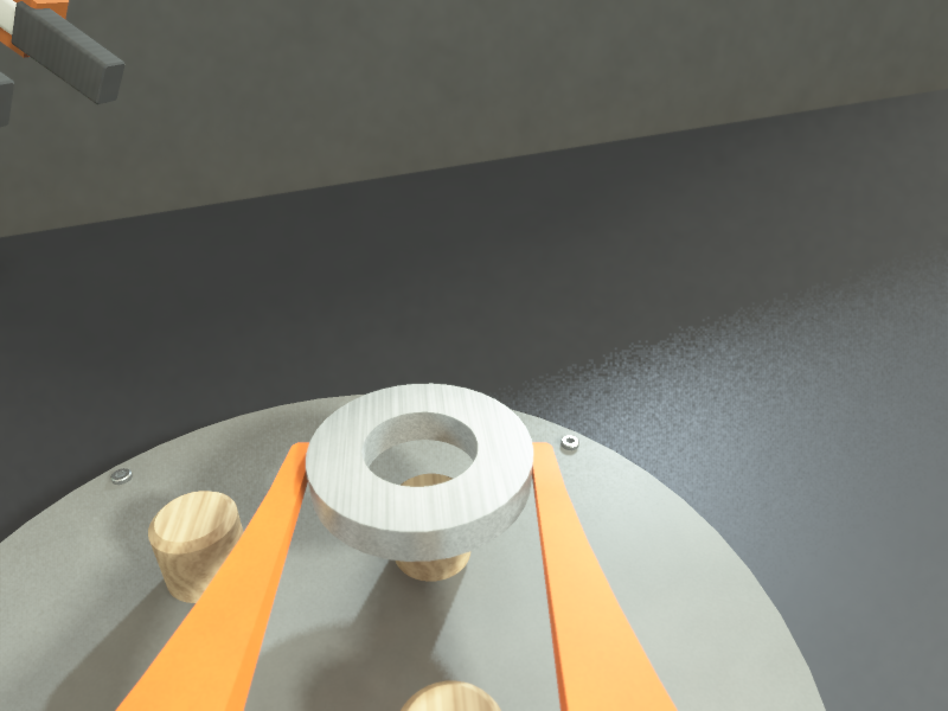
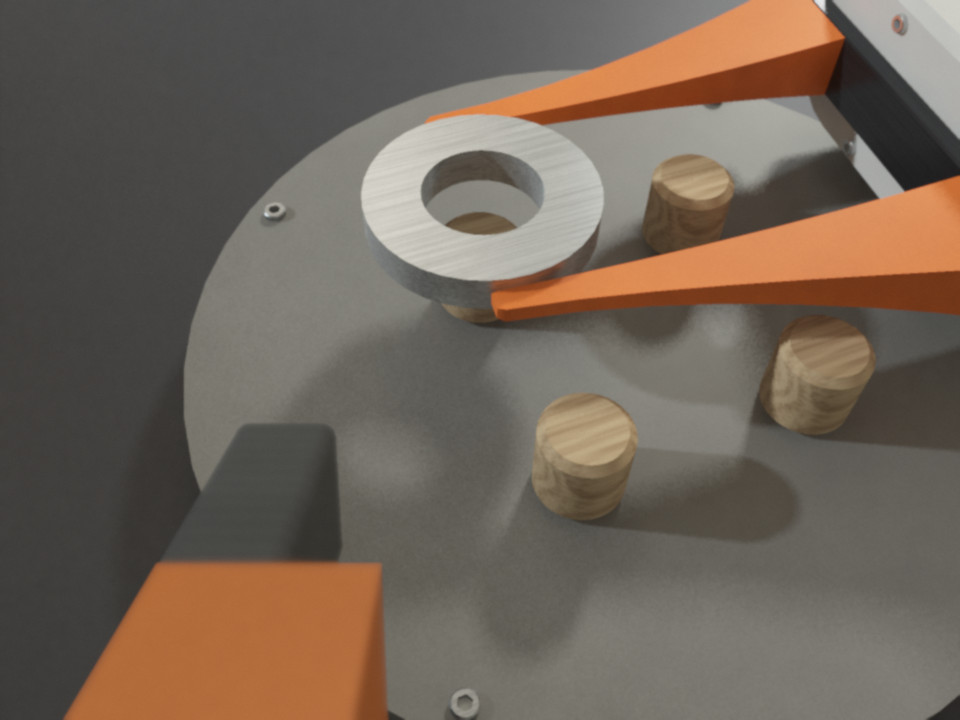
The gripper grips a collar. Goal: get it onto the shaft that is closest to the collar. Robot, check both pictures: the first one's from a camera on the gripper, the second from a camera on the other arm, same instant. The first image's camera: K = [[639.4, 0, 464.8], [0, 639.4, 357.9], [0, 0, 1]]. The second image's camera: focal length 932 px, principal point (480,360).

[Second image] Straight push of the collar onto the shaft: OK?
Yes. It's lined up and straight, so guide it straight on.
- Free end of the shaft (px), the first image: (429,496)
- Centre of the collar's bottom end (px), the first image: (421,475)
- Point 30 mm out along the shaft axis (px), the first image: (425,407)
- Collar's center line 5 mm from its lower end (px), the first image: (421,461)
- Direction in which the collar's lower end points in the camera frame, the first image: [0.00, 0.85, 0.53]
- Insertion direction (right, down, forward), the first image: [0.01, 0.85, 0.53]
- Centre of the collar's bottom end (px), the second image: (482,220)
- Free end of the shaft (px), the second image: (480,236)
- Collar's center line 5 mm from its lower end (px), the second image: (482,206)
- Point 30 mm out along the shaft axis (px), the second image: (481,144)
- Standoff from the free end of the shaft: 7 mm
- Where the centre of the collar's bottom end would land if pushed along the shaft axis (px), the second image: (481,242)
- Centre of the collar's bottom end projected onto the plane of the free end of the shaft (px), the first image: (423,496)
